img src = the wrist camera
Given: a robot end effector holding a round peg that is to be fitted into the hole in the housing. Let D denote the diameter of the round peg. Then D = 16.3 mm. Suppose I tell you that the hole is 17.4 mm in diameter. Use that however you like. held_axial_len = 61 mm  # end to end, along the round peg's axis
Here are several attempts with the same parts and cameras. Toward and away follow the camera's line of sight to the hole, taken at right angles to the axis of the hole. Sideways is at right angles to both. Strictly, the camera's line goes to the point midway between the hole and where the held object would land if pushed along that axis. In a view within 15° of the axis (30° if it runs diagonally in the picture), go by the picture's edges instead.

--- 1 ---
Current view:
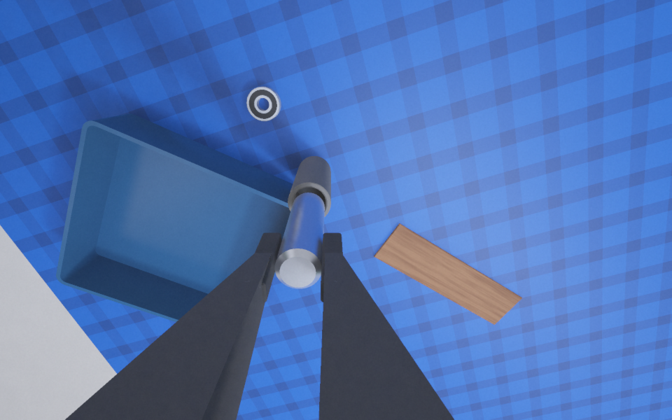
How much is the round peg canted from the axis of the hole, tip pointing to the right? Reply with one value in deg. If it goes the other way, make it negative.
0
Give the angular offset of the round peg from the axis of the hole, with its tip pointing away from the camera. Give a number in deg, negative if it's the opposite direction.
0
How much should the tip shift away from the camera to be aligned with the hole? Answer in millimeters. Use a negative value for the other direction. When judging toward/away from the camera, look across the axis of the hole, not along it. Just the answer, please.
0
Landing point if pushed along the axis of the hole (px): (309, 203)
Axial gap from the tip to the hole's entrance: 4 mm

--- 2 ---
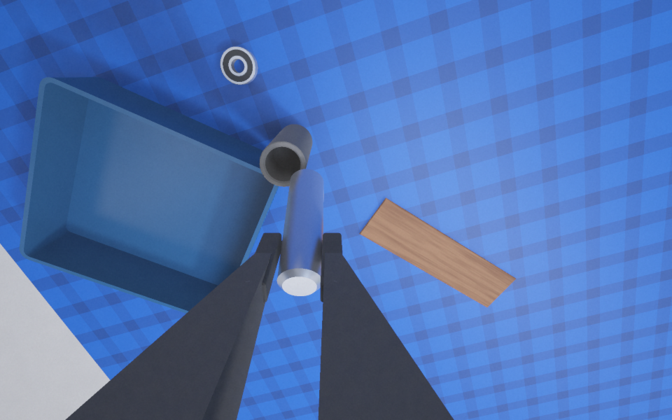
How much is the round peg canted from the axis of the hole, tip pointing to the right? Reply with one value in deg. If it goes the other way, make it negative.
-8
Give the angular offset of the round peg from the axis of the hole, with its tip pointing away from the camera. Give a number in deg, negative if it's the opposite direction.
-20
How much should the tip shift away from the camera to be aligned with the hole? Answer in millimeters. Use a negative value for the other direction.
-2
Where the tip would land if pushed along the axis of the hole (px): (307, 178)
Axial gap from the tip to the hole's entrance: 2 mm

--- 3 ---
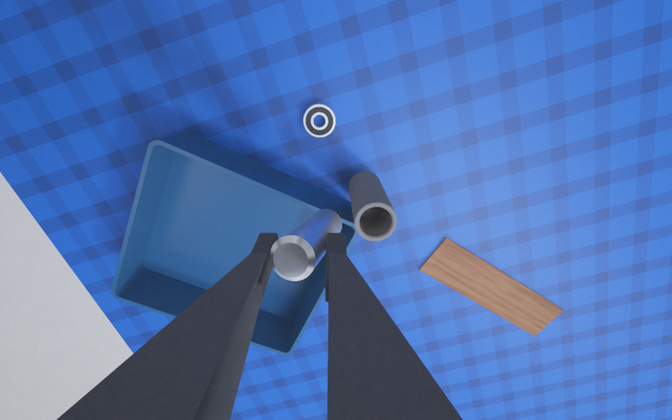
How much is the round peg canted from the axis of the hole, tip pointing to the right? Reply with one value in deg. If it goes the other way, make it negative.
9
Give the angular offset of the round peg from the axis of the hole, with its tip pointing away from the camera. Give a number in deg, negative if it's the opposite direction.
14
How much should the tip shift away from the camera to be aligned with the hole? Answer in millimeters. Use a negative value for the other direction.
5
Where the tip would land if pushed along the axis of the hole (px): (327, 221)
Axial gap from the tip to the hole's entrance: 3 mm

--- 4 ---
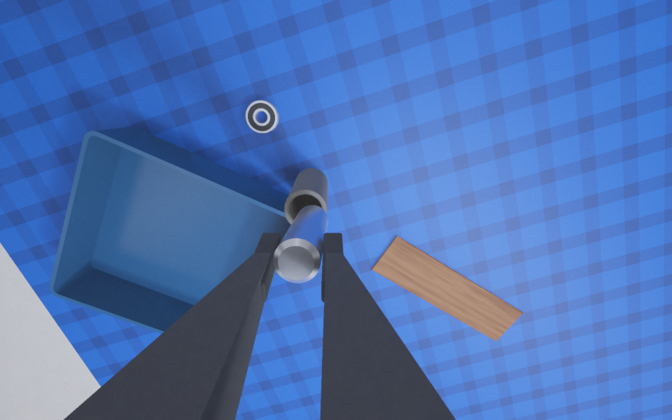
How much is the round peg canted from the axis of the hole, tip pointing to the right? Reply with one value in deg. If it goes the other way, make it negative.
3
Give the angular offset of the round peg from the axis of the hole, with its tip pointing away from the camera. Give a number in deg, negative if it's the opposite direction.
5
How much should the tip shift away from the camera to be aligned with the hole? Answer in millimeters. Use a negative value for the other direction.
-3
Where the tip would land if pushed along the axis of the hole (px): (313, 216)
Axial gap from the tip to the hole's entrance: 4 mm

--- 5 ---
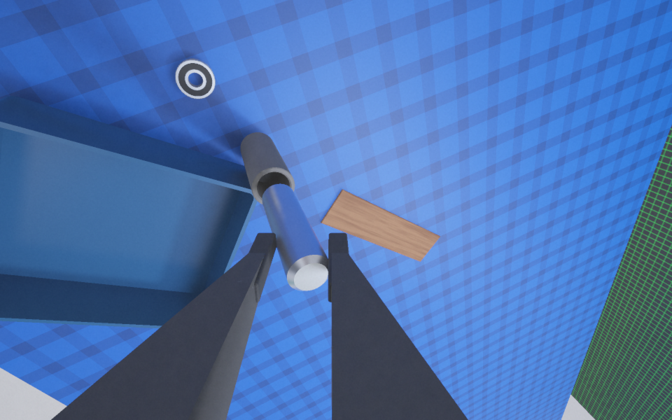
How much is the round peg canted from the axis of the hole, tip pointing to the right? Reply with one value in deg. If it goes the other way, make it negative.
0
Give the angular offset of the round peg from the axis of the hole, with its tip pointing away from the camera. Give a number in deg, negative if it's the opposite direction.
0
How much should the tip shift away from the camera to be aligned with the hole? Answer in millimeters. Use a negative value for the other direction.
0
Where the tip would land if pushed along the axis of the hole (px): (274, 187)
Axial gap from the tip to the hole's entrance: 11 mm

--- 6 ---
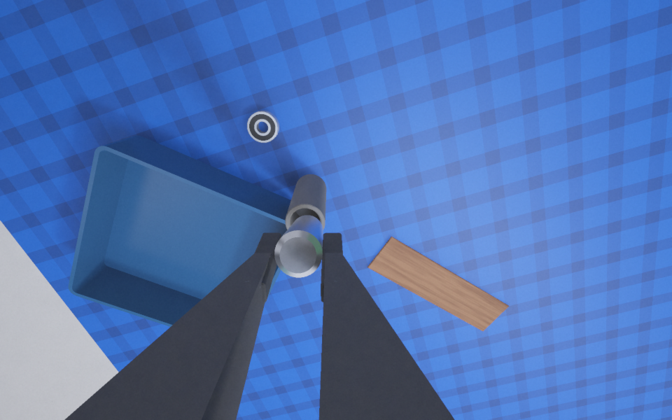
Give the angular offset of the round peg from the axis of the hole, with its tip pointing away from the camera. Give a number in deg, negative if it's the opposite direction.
18
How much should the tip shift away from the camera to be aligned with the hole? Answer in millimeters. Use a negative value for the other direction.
3
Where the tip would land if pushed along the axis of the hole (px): (309, 218)
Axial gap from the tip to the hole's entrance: 16 mm

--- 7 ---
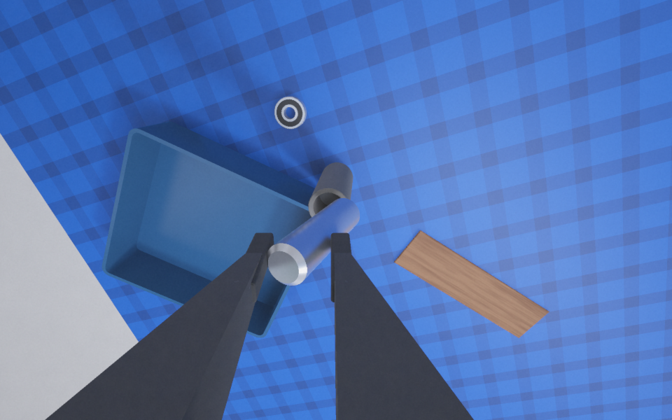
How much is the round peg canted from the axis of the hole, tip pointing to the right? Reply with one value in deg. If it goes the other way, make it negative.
18
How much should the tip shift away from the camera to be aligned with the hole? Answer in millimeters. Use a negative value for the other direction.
5
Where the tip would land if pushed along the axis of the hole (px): (347, 203)
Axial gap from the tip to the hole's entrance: 13 mm

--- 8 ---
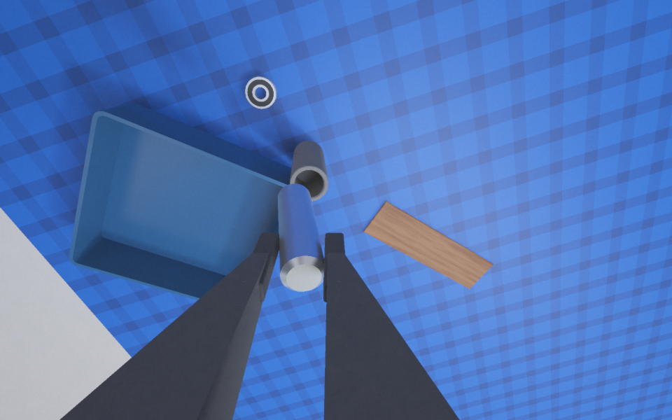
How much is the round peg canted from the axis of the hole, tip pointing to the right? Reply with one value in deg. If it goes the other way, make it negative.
-5
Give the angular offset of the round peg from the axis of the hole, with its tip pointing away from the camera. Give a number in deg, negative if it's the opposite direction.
-4
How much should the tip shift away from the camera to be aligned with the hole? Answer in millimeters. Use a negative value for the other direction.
4
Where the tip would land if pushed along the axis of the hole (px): (295, 177)
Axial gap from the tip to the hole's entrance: 28 mm
